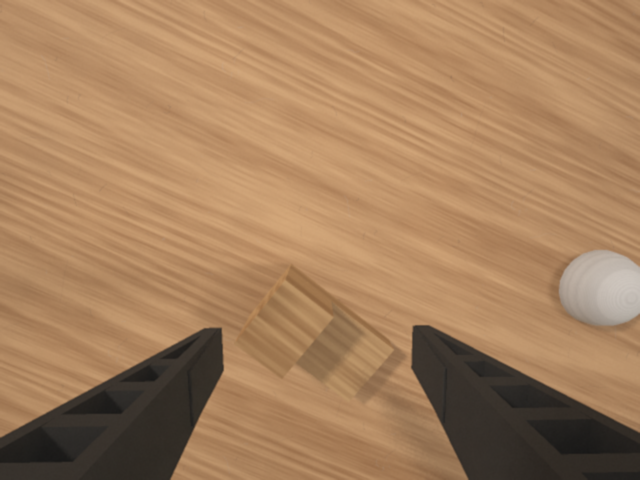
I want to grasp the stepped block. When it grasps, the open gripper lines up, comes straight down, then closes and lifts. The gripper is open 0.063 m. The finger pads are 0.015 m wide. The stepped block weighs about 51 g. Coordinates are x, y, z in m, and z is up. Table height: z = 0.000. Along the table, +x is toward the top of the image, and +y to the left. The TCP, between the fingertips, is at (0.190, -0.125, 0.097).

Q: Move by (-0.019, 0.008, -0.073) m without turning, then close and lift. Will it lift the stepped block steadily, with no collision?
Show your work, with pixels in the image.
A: Open fingertips: (246, 322) and (359, 320)
Their height above the table: 0.024 m
Way in: a finger hits the stepped block at (239, 348).
Answer: No.

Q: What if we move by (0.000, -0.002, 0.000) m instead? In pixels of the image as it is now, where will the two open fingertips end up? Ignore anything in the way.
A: (230, 349) and (418, 346)

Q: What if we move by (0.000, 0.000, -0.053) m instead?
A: (253, 300) and (381, 298)

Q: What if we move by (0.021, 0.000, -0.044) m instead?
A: (248, 261) and (386, 260)

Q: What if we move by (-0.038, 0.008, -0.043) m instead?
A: (234, 384) and (366, 382)

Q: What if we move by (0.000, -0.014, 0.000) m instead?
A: (265, 349) and (453, 346)

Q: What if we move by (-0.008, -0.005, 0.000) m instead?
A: (238, 372) and (424, 369)
